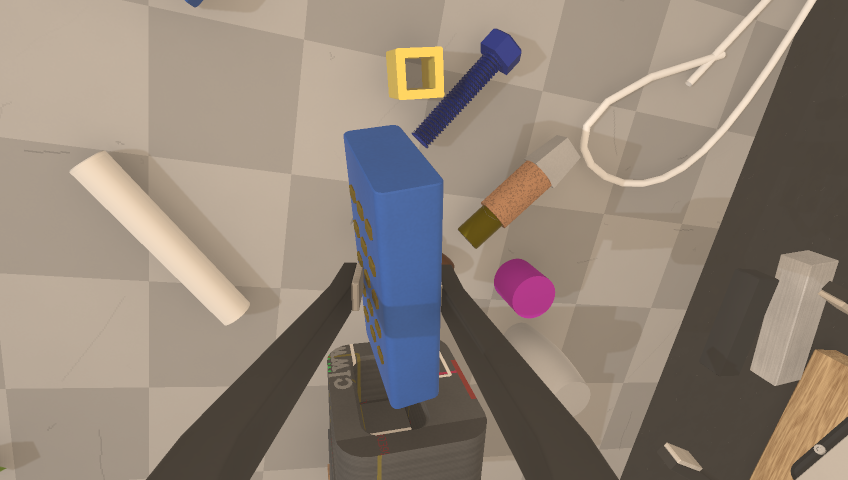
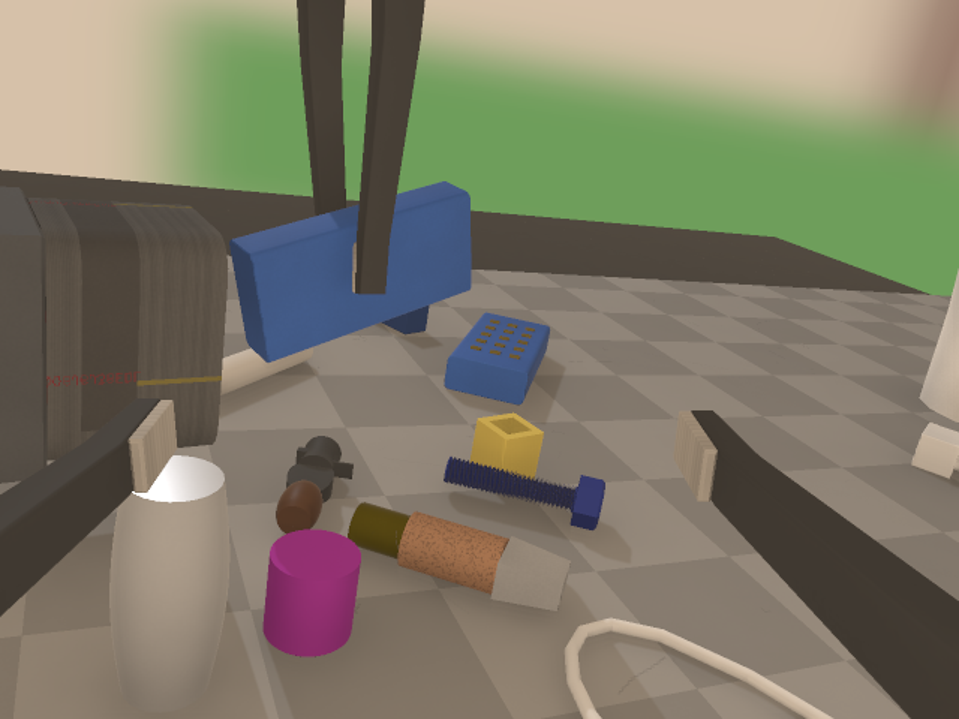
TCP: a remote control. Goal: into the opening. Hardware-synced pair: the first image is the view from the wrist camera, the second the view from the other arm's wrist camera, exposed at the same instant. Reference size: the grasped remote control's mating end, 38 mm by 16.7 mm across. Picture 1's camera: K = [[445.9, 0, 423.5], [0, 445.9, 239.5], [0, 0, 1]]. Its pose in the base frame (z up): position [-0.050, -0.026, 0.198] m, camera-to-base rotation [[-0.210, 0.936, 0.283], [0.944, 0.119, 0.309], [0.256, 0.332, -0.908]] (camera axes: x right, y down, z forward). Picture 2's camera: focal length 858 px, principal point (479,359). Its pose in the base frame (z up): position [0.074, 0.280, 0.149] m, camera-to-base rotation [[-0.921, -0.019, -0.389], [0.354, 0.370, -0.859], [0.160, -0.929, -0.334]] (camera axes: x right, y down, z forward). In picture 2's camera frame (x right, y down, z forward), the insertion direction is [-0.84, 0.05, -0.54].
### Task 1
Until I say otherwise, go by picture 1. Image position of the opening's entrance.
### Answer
(386,388)

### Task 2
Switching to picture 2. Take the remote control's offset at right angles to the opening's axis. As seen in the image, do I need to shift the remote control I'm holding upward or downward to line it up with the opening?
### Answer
downward

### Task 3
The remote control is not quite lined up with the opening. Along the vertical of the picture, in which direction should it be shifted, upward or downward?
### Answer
Downward

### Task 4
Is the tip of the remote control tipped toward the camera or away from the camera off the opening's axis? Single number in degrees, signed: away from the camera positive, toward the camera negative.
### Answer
-1

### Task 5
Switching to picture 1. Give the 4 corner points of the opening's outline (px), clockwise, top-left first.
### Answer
(351,359), (402,353), (429,424), (366,434)

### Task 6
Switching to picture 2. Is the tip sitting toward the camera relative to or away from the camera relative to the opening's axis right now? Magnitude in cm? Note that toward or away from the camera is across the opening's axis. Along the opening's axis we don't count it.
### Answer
Toward, 0.51 cm

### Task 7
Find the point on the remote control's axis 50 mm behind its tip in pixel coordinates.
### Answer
(386,259)

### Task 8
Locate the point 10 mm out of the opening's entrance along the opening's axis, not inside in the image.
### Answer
(227,313)

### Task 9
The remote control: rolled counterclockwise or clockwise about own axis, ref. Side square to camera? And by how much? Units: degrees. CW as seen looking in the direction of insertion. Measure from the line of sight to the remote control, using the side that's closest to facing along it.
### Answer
Counterclockwise, 29°

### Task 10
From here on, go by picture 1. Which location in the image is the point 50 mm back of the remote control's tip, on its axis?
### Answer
(393,248)

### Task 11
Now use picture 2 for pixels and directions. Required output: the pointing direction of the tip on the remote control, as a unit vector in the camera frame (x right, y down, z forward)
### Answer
[-0.79, 0.33, -0.51]

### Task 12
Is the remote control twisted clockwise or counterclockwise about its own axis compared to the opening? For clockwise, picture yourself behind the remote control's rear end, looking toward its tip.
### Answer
Counterclockwise

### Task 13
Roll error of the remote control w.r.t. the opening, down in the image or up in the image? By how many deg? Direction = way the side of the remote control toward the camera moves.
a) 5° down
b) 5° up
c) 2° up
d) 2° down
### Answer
a

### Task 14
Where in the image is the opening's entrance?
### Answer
(194,314)

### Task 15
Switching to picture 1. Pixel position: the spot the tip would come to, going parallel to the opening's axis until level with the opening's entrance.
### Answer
(399,395)

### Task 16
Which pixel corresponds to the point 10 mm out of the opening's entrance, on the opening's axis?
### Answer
(387,366)

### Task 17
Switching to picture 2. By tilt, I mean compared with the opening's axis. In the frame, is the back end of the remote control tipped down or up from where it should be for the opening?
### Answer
up

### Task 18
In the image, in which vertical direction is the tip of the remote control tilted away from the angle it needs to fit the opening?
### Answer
Down

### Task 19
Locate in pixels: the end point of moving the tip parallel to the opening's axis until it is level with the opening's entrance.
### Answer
(198,303)

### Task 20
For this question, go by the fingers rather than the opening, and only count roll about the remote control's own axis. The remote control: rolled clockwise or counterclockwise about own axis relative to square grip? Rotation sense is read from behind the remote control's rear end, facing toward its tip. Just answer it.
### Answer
Counterclockwise

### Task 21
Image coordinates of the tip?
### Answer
(248,302)

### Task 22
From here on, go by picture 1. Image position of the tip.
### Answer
(400,359)

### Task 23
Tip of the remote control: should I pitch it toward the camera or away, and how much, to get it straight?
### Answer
Toward, 16°
